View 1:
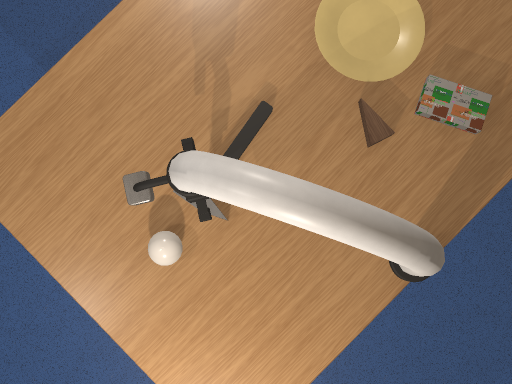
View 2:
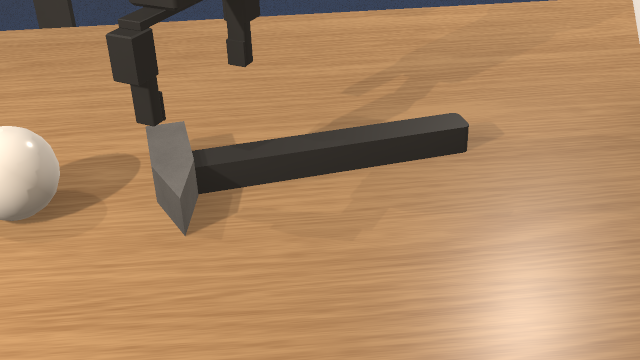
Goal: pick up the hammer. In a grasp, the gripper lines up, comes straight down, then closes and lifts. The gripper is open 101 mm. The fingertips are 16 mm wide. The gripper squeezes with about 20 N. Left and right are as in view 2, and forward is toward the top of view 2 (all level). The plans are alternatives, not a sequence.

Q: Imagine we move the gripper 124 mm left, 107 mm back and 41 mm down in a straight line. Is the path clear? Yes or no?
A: No

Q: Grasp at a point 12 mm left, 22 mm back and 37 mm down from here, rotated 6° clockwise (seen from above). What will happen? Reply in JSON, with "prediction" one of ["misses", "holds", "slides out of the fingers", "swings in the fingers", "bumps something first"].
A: {"prediction": "misses"}

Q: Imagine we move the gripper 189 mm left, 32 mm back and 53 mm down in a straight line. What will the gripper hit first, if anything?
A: The ball

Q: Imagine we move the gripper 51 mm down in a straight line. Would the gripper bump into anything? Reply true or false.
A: true
